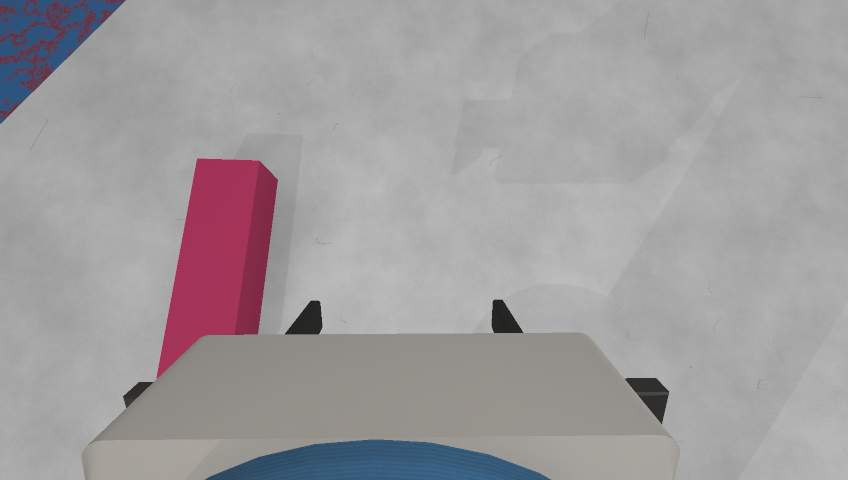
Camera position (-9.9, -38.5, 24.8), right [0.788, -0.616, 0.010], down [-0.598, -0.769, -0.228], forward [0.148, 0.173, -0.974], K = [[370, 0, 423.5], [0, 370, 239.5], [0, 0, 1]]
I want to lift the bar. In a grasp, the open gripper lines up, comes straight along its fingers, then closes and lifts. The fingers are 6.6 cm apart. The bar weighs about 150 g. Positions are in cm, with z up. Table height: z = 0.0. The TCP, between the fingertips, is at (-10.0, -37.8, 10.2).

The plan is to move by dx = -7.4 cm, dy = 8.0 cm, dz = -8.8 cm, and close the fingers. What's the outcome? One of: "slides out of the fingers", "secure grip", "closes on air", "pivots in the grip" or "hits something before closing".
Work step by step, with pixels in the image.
Open fingertips: (186, 290) and (292, 290)
Their height above the table: 1.4 cm
Way in: clear.
The fingers overlap it by 2.4 cm from their tips.
Width at the pads: 3.9 cm
Once gripped, the pads press on it head-on.
Weight: about 150 g
Center of mass: (225, 266)
The pads can hold that.
Answer: secure grip

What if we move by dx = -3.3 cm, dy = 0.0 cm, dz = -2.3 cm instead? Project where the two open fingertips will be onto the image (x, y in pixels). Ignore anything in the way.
(272, 363) and (424, 362)

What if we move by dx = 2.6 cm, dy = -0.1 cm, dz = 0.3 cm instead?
(376, 274) and (545, 273)

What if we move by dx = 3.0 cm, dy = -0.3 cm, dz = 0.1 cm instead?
(388, 272) and (555, 271)

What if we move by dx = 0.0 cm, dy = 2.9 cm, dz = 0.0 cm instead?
(280, 256) and (445, 255)
